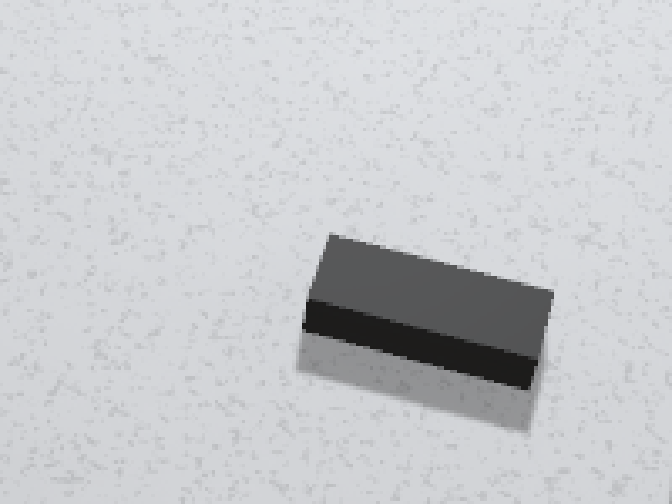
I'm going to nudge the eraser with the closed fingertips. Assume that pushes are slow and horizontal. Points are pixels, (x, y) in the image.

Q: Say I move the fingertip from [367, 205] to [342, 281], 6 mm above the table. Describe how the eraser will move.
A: It slides, and turns counterclockwise by about 20° (seen from above).
